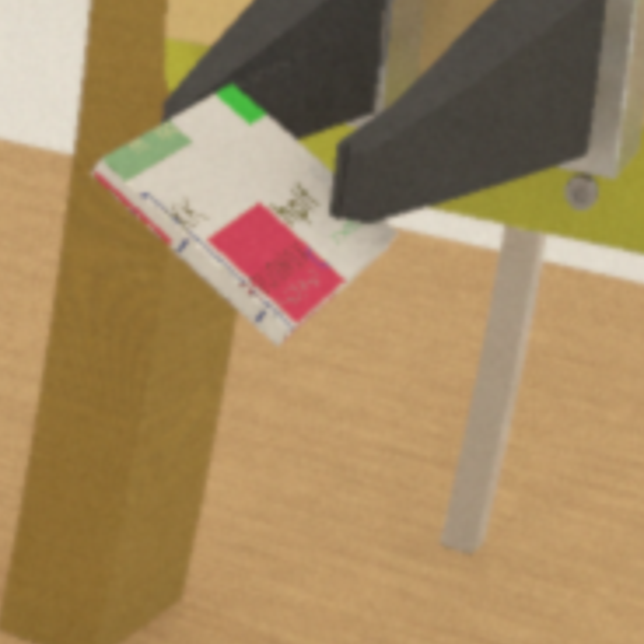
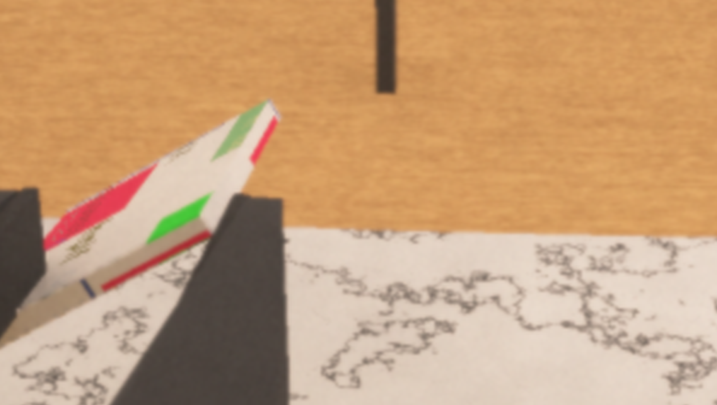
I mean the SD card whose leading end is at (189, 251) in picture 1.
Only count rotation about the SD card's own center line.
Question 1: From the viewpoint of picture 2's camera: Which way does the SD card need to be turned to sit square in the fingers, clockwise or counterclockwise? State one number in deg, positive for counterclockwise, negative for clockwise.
-30
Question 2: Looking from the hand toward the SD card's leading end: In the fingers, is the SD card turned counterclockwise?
yes
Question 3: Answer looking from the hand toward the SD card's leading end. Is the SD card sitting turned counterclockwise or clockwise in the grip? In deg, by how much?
counterclockwise, 30°
